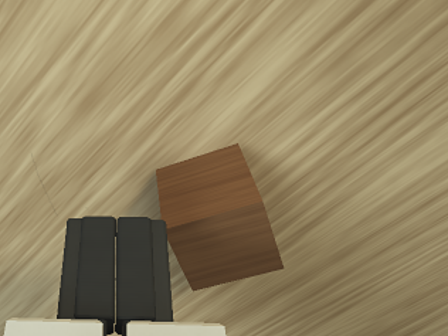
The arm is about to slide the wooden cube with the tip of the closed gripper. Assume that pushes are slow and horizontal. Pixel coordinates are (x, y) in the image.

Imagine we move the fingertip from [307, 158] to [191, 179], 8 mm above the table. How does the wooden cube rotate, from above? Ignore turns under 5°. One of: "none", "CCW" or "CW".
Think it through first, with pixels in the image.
In the image, it goes mostly left.
The center of mass is at [215, 216]. Projected to the push's height, it's at [211, 199].
The push's line passes above the center of mass.
Pushing left, above the center of mass, turns it counterclockwise.
Answer: CCW
